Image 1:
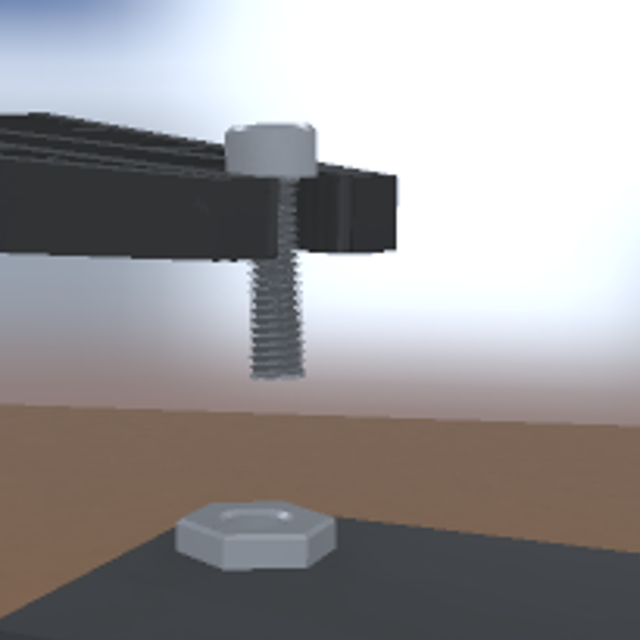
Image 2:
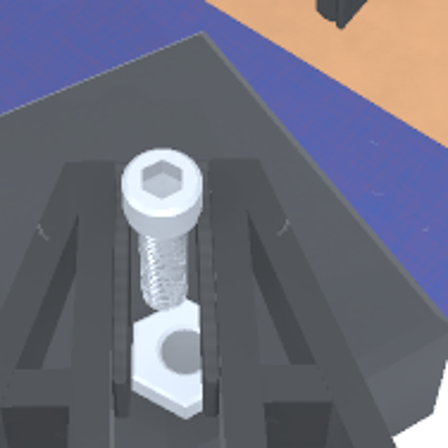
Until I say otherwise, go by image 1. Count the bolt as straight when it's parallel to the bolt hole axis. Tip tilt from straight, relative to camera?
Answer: 3.8° toward the camera.
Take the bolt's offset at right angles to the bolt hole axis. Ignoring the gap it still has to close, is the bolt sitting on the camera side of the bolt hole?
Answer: No
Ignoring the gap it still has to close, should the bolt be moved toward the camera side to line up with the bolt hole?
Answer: Yes
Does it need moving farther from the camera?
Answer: No.
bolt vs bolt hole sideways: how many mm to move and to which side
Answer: 1.6 mm, left
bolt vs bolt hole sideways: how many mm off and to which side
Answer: 1.6 mm, right
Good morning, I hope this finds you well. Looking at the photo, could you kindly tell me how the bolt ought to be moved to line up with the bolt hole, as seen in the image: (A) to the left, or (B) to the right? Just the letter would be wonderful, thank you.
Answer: A
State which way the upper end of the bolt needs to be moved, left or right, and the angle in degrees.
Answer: Right, 3.0 degrees
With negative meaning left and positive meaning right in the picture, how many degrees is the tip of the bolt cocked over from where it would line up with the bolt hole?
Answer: 3.0°
